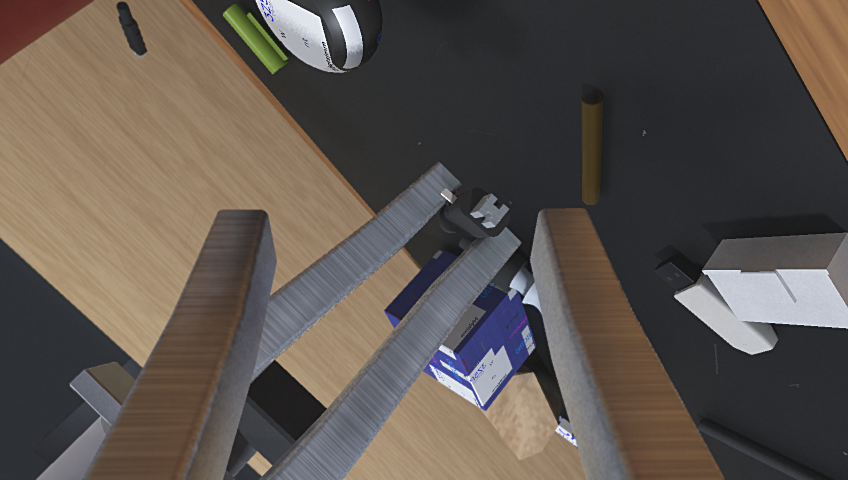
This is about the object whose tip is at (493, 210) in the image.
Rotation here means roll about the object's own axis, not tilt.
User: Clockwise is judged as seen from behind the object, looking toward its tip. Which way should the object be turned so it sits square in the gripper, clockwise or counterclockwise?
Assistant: Counterclockwise

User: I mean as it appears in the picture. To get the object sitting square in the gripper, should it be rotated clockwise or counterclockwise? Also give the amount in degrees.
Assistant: Clockwise, 5°

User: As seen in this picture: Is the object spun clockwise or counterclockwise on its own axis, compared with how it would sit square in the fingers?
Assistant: Counterclockwise

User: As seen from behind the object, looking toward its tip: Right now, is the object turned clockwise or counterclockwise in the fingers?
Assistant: Clockwise
